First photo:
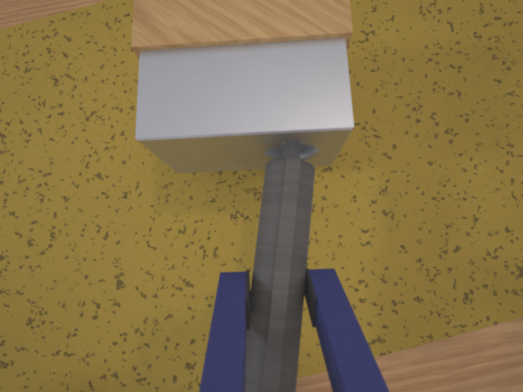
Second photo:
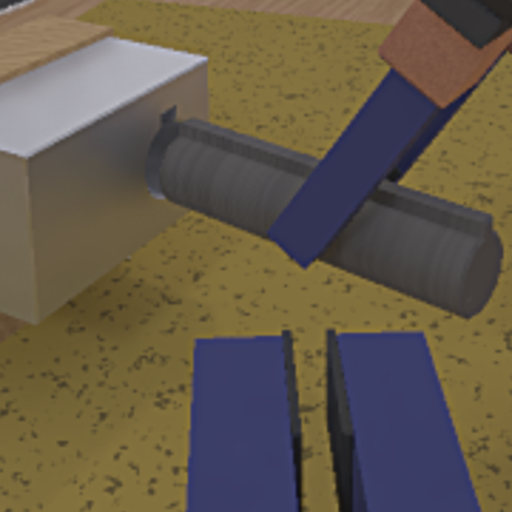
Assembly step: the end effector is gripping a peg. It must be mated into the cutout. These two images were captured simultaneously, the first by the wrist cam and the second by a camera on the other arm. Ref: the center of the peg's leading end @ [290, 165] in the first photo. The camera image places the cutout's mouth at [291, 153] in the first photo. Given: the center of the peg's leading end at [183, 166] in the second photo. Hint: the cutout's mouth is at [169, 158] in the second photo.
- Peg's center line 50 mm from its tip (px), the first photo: [277, 293]
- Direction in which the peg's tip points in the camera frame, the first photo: [0.12, -0.97, 0.20]
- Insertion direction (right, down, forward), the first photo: [-0.03, -0.98, 0.20]
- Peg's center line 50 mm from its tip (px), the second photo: [339, 223]
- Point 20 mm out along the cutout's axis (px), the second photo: [233, 175]
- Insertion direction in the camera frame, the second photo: [-0.87, -0.19, 0.46]
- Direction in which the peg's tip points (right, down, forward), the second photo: [-0.78, -0.22, 0.58]
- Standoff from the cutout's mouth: 4.6 mm
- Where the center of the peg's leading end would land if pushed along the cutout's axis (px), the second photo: [168, 162]
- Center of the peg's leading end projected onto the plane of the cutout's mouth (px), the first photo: [289, 154]
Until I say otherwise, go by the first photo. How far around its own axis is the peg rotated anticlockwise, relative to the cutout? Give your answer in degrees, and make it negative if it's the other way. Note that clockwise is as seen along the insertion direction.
-4
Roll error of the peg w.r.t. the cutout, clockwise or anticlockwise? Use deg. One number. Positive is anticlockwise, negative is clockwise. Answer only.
-4
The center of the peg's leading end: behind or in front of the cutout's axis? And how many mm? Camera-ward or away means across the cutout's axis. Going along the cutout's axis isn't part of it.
Behind, 0.8 mm
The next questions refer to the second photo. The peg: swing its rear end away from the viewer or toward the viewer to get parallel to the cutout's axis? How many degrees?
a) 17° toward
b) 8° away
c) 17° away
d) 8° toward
b
